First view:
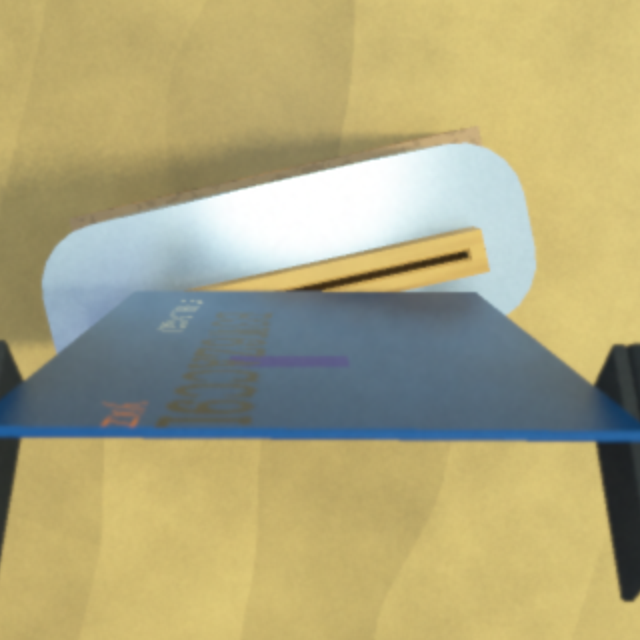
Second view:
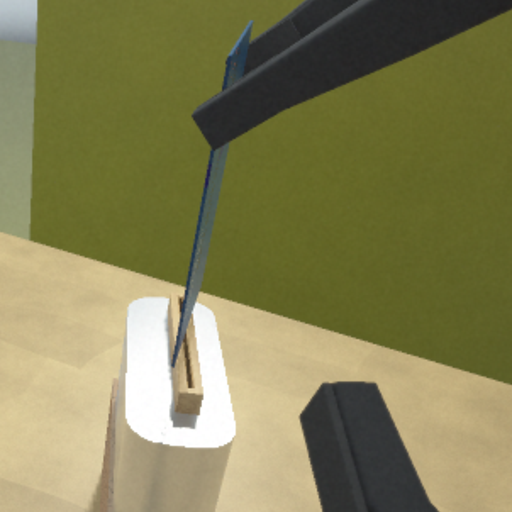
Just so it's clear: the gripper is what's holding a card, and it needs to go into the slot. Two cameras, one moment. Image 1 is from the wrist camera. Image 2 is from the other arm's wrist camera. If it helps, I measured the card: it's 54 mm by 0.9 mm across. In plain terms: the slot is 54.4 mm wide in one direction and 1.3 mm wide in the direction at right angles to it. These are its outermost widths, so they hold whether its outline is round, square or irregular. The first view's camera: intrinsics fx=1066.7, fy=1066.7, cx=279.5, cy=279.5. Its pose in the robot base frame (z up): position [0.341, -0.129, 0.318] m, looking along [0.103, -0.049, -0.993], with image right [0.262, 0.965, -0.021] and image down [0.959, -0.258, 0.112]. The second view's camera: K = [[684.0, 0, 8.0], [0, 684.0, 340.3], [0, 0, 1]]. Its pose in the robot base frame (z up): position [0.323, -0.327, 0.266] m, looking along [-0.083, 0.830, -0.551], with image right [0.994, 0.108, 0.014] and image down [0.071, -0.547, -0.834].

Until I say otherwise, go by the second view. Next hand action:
Roll the card 12.8 degrees counterclockwise, as seen from its tail end. Then guide it straight in.
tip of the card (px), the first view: [305, 294]
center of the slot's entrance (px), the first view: [305, 290]
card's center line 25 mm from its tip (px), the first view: [305, 317]
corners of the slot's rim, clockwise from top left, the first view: [150, 320], [461, 252], [462, 259], [152, 328]
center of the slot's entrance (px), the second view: [185, 337]
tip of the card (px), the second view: [187, 322]
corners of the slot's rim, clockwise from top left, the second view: [178, 298], [182, 298], [192, 385], [188, 384]
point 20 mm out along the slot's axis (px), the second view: [195, 283]
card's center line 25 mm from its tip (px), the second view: [200, 252]
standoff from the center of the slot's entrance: 5.8 mm
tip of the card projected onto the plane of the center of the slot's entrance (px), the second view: [184, 337]
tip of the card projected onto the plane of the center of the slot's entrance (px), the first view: [305, 289]
